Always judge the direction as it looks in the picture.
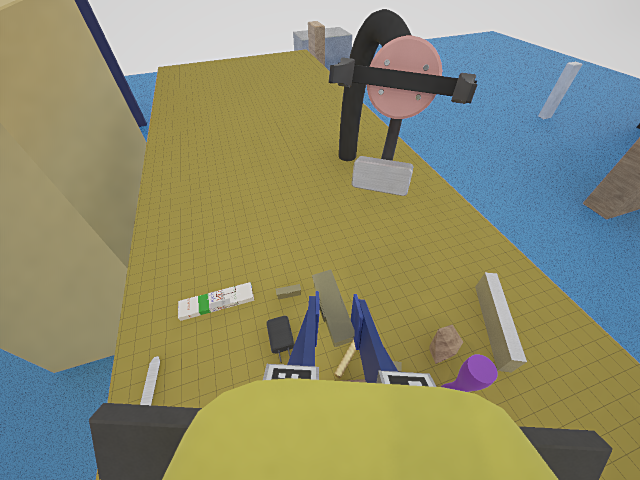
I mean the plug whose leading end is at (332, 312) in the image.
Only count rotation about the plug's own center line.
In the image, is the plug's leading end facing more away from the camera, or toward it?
Away
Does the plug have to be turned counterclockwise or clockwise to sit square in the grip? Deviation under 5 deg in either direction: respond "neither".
Clockwise
